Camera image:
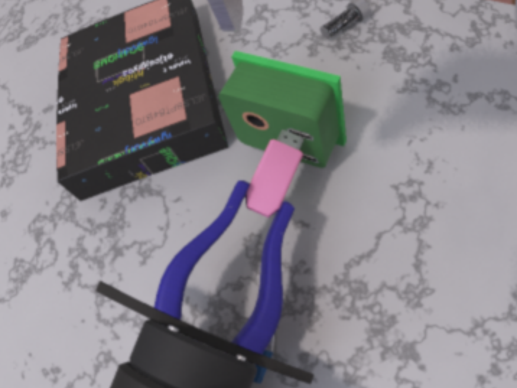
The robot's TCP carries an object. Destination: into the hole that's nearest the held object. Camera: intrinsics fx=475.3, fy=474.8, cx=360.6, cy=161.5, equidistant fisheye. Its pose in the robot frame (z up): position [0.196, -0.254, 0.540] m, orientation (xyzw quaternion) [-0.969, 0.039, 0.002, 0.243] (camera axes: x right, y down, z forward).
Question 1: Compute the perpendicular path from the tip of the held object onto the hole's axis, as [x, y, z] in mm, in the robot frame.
[3.2, -1.4, -1.0]

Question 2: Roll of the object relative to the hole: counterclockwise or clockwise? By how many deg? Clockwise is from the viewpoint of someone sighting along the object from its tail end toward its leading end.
Can't tell exactly from this view: somewhere between 39° clockwise and 10° clockwise. A closer look or another angle would help.

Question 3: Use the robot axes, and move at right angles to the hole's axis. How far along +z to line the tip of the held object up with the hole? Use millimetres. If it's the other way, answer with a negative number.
-1.0

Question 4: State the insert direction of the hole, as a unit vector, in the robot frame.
[0.40, 0.92, 0.00]

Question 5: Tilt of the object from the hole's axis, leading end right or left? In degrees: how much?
Left, 1°

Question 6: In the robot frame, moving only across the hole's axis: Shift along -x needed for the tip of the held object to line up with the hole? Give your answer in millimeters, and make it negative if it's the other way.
-3.2
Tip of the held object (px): (292, 134)
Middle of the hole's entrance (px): (300, 134)
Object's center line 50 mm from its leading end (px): (258, 210)
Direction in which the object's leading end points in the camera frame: [0.32, -0.84, 0.44]
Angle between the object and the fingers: 0°
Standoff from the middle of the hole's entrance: 2.4 mm
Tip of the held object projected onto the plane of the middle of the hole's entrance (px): (294, 131)
